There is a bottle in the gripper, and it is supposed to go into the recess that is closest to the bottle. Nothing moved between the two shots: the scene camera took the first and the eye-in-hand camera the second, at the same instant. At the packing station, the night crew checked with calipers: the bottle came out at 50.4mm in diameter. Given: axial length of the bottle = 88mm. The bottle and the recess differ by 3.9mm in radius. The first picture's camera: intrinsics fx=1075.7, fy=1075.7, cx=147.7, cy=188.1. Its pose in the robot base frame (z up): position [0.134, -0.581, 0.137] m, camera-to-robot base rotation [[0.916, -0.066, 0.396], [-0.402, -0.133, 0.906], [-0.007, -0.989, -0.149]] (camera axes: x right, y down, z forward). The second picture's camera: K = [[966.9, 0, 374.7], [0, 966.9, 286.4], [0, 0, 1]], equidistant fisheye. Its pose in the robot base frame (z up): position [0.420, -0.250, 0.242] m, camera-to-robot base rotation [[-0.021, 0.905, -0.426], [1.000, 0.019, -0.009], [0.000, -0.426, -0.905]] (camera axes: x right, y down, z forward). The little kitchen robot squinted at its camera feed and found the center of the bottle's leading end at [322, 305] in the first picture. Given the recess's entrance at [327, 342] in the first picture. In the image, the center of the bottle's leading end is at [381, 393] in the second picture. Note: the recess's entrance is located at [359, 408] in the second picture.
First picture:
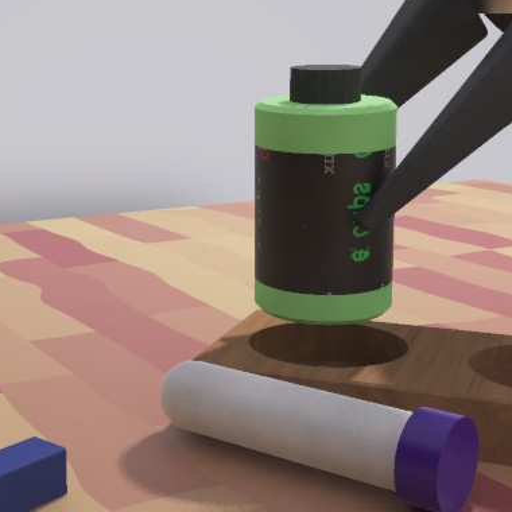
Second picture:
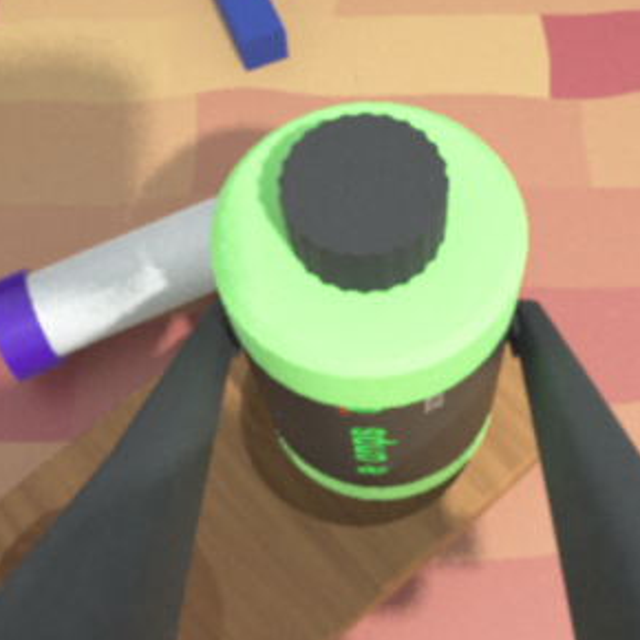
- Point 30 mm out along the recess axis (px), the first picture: [329, 263]
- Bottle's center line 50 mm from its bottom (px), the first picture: [324, 173]
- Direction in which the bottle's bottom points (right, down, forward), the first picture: [0.02, 0.98, 0.19]
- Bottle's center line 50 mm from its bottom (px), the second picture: [372, 296]
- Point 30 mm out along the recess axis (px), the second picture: [357, 364]
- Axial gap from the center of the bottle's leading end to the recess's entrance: 13.0 mm
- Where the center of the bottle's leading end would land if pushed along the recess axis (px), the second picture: [380, 411]
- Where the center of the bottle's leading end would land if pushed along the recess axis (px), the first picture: [321, 339]

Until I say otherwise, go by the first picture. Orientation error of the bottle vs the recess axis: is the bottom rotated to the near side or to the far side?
Far side

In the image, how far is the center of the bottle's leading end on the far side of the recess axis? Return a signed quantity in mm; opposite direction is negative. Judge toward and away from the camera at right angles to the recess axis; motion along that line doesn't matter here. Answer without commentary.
4.7

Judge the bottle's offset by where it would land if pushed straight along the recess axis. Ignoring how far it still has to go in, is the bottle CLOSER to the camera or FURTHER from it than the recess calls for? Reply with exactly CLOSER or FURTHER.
FURTHER

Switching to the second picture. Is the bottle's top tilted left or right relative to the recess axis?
Left

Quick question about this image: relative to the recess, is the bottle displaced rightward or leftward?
It's displaced rightward.
